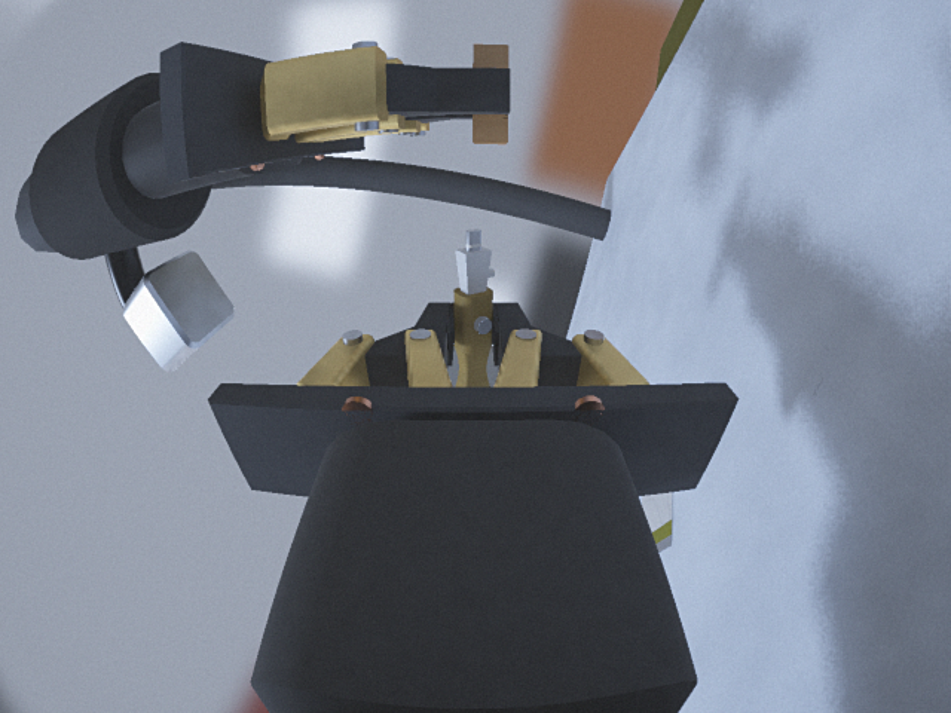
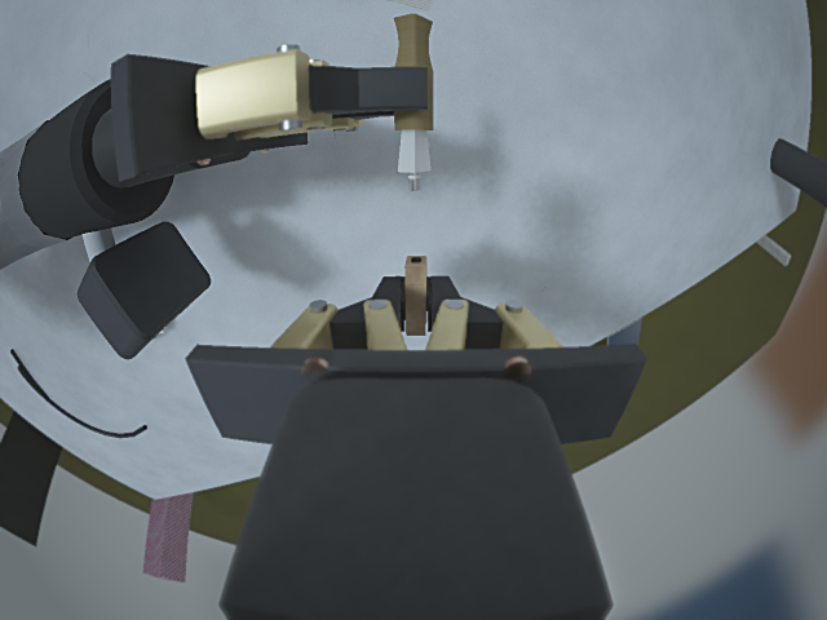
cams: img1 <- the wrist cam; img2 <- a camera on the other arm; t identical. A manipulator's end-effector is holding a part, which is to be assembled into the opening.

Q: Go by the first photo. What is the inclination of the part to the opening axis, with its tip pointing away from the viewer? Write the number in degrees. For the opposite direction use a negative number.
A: 0
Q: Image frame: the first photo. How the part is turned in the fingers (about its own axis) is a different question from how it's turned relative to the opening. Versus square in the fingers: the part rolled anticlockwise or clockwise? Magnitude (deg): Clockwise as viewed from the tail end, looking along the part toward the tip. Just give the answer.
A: 31 deg clockwise
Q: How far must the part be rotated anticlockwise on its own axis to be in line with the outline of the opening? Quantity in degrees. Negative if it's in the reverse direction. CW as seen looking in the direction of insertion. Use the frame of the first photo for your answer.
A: +31
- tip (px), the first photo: (473, 230)
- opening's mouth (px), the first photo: (489, 144)
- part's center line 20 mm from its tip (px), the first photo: (473, 305)
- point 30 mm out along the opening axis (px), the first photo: (487, 264)
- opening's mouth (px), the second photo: (416, 259)
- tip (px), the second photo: (414, 190)
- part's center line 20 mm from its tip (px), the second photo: (414, 114)
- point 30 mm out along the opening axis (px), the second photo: (415, 156)
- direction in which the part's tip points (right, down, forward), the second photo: [0.01, 0.87, 0.49]
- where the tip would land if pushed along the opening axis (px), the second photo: (415, 264)
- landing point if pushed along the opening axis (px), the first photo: (474, 143)
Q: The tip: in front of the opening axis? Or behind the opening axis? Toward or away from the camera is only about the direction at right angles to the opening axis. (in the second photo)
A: in front
